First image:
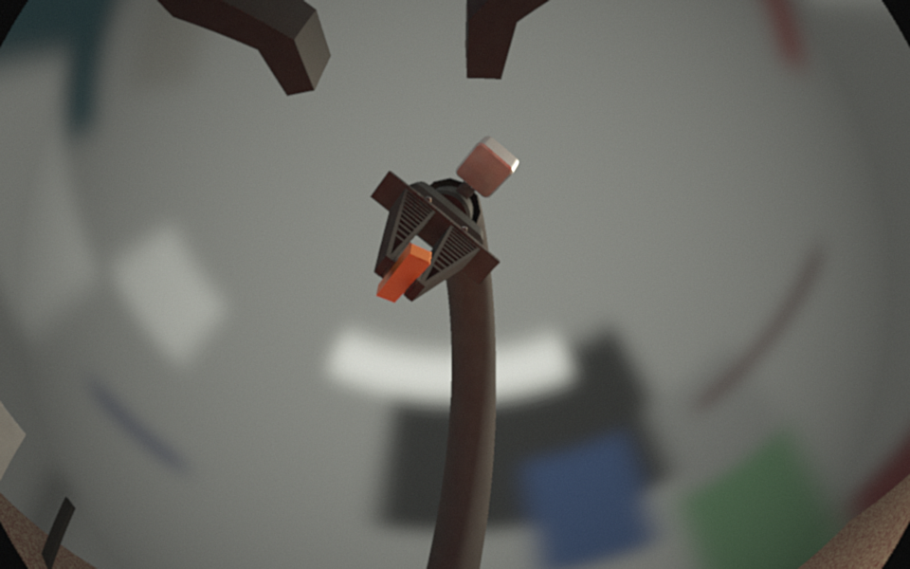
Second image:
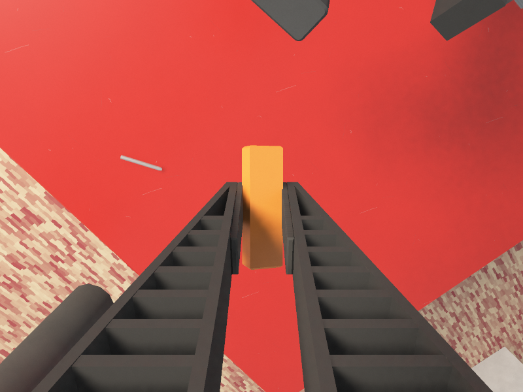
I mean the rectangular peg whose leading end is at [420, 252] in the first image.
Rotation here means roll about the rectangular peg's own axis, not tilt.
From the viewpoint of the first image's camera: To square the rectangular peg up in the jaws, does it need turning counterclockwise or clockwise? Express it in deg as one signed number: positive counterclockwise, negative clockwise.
-21
